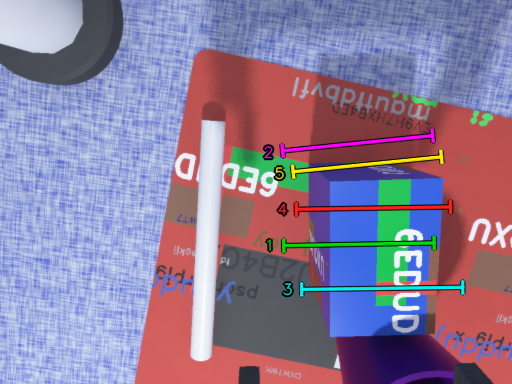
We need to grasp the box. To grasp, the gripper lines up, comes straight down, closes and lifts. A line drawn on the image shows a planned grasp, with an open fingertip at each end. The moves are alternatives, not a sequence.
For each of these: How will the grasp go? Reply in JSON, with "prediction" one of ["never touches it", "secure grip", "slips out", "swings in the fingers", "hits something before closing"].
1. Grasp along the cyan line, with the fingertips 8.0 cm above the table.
{"prediction": "secure grip"}
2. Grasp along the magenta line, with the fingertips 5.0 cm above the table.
{"prediction": "never touches it"}
